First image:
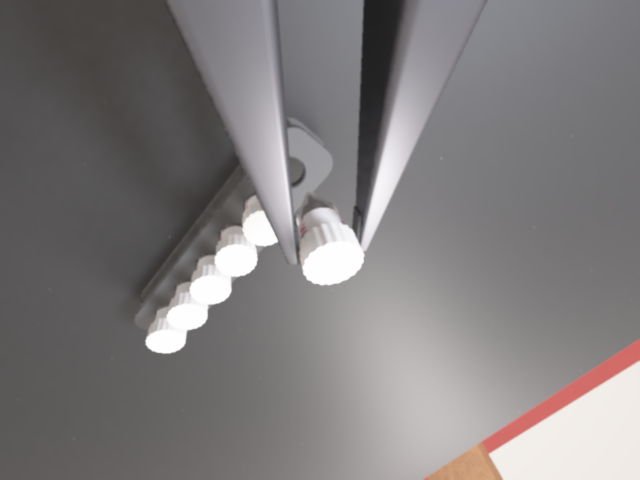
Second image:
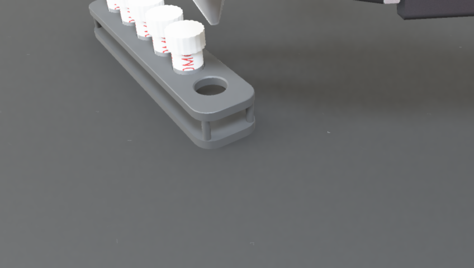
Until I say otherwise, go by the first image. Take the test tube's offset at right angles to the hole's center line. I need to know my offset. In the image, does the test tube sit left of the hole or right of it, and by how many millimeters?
Right of it, 6.2 mm
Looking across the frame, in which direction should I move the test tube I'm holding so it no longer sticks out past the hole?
To the left.
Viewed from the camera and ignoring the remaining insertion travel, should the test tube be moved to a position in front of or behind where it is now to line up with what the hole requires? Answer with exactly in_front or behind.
behind
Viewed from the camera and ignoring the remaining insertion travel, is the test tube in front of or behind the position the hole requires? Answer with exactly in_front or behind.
in_front
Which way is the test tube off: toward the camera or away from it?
Toward the camera, 5.3 mm.
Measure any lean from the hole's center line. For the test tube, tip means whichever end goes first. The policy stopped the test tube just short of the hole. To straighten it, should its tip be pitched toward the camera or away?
Its tip should be pitched away from the camera.
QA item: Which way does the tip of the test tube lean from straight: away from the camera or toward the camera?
The tip leans 7° toward the camera.
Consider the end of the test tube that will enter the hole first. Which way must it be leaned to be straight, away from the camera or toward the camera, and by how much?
Away from the camera, 7°
